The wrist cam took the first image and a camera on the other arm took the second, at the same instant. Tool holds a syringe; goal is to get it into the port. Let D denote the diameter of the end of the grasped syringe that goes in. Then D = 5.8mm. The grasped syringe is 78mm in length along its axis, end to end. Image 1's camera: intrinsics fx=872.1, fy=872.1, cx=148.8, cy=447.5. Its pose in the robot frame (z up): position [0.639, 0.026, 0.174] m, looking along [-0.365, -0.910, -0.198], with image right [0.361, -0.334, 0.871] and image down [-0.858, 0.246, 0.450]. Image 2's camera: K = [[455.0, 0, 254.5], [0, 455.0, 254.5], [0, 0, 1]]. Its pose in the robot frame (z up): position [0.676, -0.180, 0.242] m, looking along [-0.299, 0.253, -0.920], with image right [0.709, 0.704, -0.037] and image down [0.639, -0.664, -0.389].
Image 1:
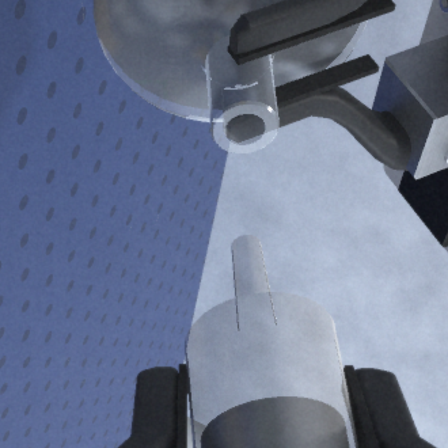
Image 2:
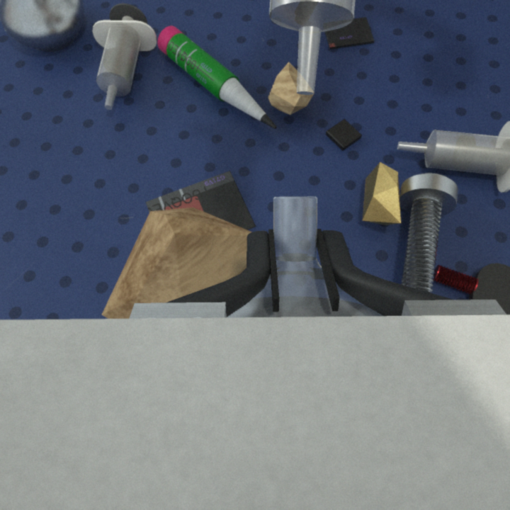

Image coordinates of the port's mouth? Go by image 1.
(245, 129)
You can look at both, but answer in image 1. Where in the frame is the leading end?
(245, 245)
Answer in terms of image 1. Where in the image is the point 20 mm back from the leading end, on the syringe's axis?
(260, 347)
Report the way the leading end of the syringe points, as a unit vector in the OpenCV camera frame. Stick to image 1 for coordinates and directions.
[-0.05, -0.86, 0.51]
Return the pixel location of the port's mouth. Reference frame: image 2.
(295, 196)
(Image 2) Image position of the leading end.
(305, 93)
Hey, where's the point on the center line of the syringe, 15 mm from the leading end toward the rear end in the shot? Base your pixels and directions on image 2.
(309, 33)
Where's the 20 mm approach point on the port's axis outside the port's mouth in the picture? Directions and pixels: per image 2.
(295, 120)
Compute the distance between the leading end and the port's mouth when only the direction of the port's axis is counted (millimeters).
27 mm
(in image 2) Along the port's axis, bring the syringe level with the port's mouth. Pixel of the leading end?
(304, 196)
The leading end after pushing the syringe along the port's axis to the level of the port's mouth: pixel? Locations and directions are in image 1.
(233, 117)
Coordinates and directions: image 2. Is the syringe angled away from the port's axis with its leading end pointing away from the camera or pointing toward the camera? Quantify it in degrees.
Away, 1 degree
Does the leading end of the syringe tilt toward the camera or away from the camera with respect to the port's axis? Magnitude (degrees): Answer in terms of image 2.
Away, 1 degree
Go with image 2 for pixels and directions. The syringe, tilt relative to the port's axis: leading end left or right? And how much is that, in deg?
Left, 4 degrees
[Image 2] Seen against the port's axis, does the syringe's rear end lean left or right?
Right
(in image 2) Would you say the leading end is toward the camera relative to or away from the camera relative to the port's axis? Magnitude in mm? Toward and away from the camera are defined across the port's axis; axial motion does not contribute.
Away, 2 mm
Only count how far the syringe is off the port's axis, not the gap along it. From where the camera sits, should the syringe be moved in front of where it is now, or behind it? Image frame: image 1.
behind
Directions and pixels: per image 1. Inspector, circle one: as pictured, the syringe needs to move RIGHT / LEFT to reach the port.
Right
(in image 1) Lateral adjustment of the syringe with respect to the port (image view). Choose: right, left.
Right
